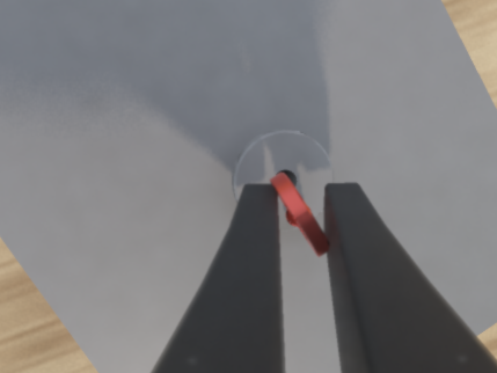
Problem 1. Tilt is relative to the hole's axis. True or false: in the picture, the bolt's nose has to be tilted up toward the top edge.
True
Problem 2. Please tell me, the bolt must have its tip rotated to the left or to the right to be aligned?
To the left.
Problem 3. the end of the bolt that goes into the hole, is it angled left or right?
right
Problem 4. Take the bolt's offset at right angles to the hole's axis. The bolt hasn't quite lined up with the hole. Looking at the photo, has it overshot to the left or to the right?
It has overshot to the right.
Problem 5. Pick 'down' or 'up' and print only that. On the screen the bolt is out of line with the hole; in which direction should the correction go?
up
